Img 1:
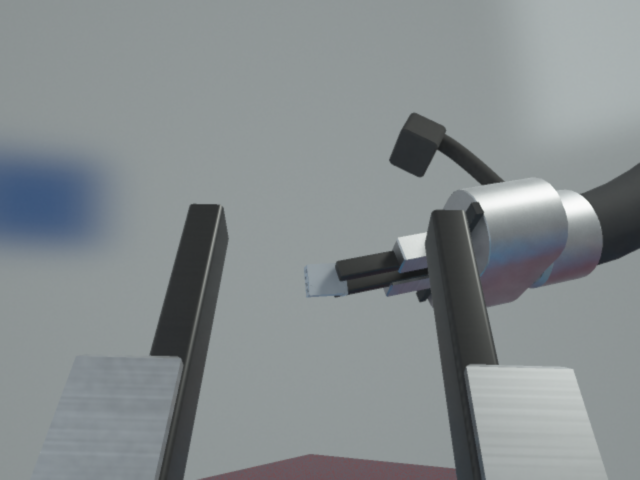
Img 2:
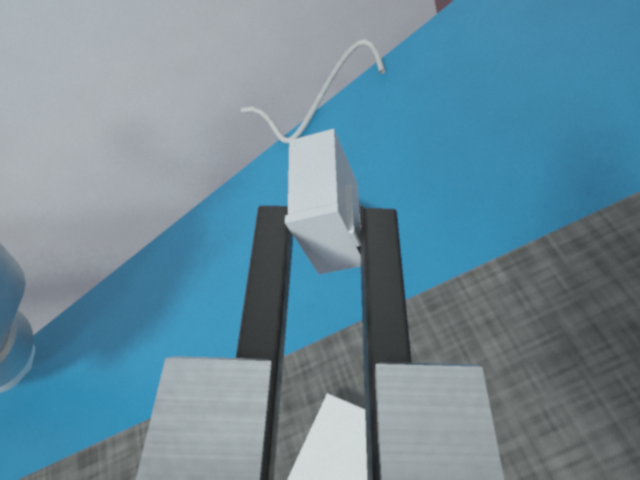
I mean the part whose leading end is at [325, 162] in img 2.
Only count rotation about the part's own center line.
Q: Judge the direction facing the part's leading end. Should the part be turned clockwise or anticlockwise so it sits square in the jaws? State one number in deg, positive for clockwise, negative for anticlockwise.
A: -19
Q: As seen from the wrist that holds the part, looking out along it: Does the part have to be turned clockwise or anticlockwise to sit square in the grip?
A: clockwise
